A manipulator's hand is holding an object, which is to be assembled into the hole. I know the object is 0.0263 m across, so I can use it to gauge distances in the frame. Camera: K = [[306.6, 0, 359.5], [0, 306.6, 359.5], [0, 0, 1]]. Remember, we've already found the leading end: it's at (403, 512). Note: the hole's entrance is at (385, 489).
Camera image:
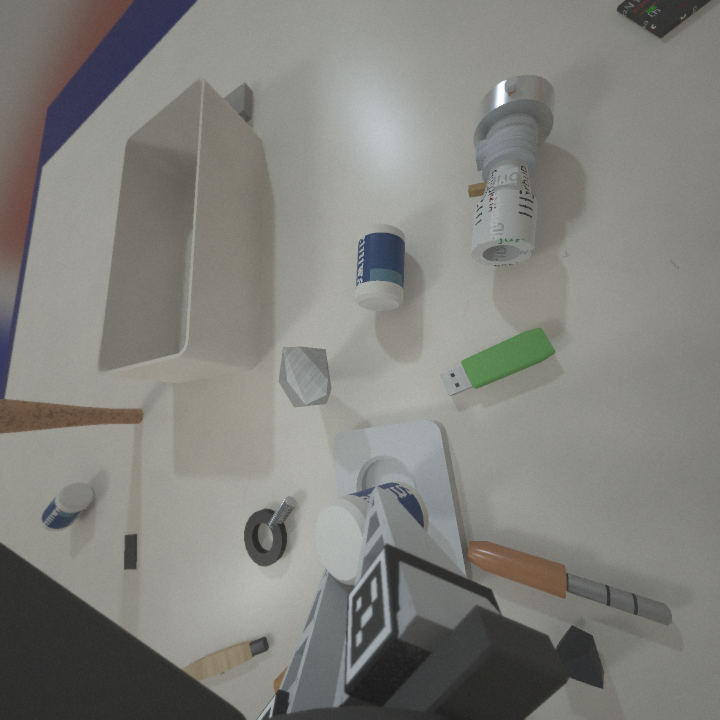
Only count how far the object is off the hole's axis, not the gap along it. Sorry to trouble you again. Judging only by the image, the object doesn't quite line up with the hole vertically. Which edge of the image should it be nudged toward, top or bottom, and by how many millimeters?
Top, 6 mm
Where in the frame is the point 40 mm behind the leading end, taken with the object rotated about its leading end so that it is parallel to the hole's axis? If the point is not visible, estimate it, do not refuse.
(361, 546)
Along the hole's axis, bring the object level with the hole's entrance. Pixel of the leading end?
(411, 505)
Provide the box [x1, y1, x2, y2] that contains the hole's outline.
[359, 459, 413, 520]
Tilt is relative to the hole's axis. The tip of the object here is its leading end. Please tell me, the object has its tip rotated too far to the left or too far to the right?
Too far to the right.
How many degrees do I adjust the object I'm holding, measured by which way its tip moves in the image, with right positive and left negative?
-12°
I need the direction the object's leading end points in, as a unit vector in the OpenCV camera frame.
[0.64, 0.14, 0.76]
